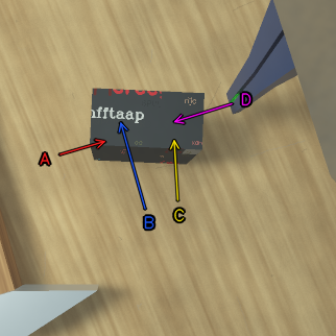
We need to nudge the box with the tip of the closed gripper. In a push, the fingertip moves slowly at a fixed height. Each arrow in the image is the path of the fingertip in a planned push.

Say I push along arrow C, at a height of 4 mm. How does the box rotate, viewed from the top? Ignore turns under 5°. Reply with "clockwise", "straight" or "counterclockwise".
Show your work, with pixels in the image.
The push goes from [177, 200] to [174, 140].
In the image, it goes mostly up.
The center of mass is at [143, 129]. Projected to the push's height, it's at [141, 137].
The push's line passes right of the center of mass.
Pushing up, right of the center of mass, turns it counterclockwise.
Answer: counterclockwise
